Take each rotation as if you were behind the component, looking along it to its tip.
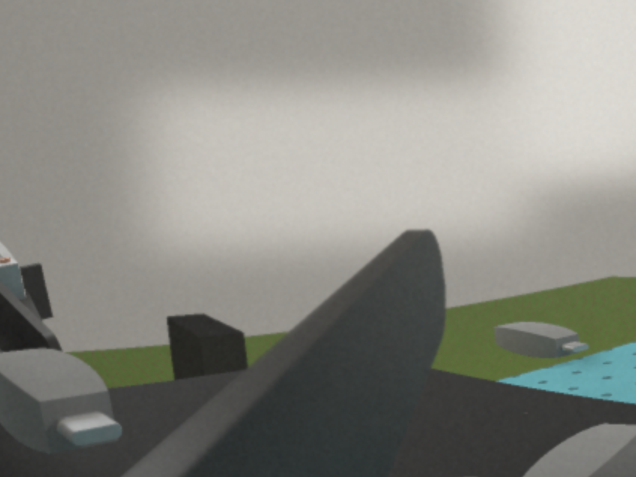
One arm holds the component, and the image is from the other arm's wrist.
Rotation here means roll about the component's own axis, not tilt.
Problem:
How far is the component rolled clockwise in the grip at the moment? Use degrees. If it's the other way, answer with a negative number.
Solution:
-7.0
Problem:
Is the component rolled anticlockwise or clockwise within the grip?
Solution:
Anticlockwise
